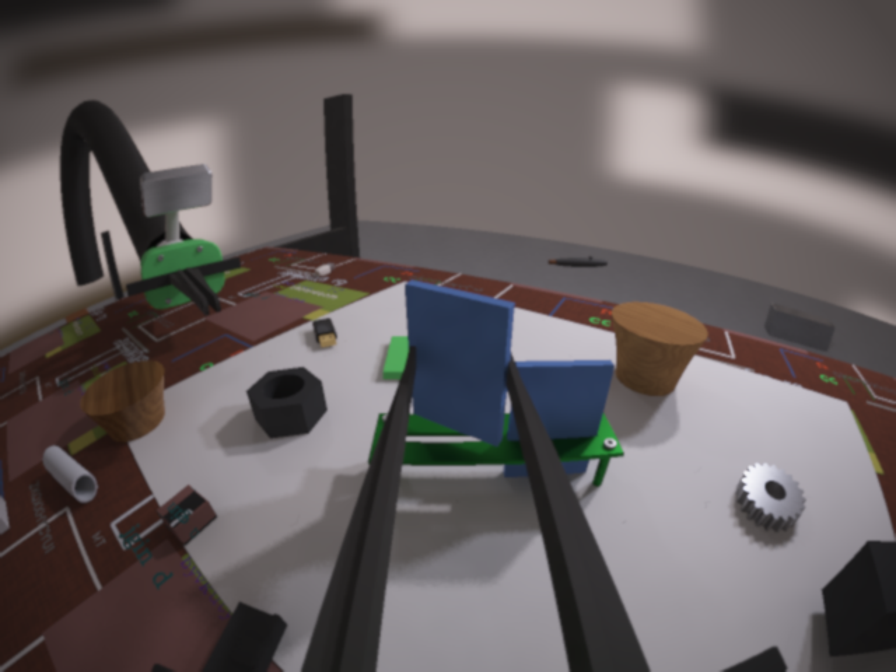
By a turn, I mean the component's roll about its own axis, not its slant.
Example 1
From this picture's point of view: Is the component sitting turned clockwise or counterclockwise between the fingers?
Clockwise
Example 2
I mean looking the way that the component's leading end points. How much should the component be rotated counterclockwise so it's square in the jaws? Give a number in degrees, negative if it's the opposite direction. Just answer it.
31
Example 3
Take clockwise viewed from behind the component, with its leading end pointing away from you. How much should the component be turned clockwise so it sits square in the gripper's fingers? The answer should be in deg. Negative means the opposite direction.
-31
